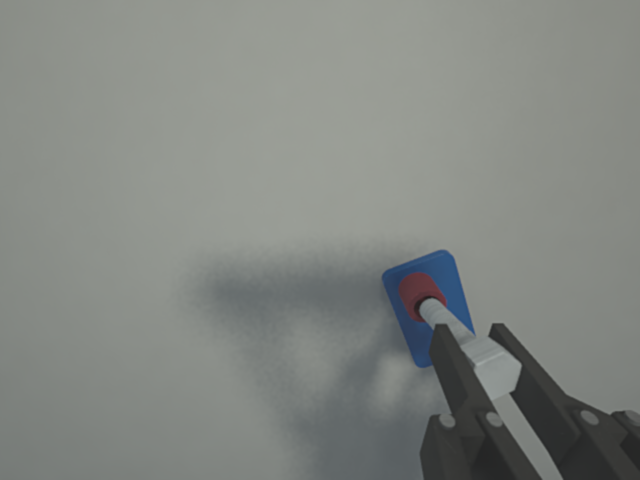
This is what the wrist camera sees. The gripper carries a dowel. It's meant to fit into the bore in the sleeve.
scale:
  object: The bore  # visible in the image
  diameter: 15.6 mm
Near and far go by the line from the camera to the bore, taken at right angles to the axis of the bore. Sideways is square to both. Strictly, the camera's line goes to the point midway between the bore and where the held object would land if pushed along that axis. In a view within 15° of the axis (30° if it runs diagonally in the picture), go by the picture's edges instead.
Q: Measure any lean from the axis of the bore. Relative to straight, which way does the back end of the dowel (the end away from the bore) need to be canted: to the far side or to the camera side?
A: Far side
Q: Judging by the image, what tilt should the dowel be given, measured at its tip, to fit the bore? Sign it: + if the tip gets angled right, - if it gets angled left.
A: 8°
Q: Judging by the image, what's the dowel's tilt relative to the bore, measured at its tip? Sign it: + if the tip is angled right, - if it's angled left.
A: -8°
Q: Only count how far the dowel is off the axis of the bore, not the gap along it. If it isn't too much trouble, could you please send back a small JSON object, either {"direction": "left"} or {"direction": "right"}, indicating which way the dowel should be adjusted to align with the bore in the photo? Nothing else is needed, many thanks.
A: {"direction": "left"}
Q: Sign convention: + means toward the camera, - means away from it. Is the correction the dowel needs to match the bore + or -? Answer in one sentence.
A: The correction is -.
